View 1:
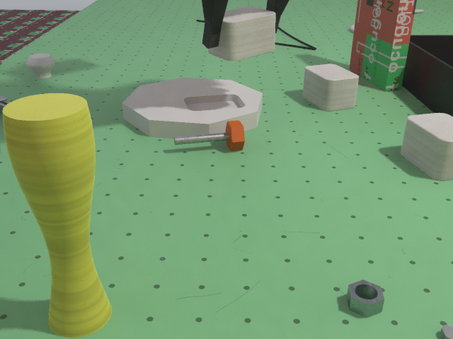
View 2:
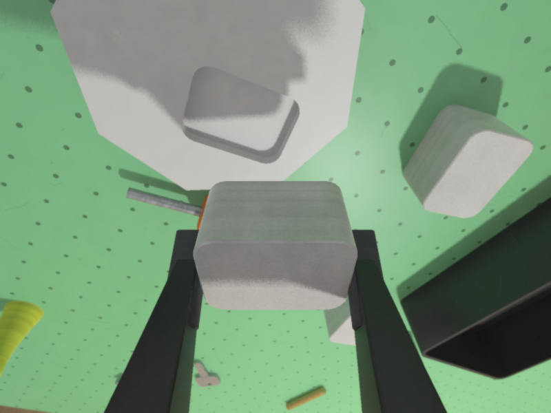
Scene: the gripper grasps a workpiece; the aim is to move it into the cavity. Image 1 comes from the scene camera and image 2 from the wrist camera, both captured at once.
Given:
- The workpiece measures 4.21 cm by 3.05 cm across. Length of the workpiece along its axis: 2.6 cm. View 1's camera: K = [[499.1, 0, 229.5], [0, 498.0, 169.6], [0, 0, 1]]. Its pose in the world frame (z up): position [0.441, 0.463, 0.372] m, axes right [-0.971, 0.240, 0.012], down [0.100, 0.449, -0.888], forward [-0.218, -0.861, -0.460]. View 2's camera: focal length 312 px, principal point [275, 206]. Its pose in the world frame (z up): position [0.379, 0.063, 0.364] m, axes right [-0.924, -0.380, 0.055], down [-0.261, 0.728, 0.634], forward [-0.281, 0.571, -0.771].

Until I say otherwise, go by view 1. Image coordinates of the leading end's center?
[241, 51]
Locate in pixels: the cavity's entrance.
[214, 102]
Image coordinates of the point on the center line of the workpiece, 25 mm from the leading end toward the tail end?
[241, 15]
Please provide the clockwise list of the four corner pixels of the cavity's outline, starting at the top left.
[182, 97], [236, 93], [247, 107], [189, 111]
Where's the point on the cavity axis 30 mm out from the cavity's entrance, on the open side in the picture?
[214, 62]
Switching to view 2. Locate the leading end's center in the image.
[275, 216]
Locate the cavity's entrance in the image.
[240, 120]
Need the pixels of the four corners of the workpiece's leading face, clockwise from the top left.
[208, 181], [342, 181], [331, 246], [219, 246]
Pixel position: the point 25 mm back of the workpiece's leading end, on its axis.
[275, 277]
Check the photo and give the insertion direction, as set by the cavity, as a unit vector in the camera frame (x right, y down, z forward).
[-0.06, -0.63, 0.77]
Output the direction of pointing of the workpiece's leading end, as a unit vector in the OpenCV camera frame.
[0.00, -0.64, 0.76]
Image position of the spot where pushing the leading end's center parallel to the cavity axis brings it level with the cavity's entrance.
[270, 156]
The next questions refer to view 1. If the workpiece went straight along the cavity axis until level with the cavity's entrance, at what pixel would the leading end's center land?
[240, 105]
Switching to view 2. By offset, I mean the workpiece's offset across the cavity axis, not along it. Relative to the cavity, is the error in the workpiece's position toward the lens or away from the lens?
Away from the lens
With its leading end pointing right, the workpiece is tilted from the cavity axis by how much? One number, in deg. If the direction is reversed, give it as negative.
3
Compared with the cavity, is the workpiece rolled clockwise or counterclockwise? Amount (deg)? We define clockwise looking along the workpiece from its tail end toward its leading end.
counterclockwise, 22°
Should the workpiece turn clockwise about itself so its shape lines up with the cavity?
yes
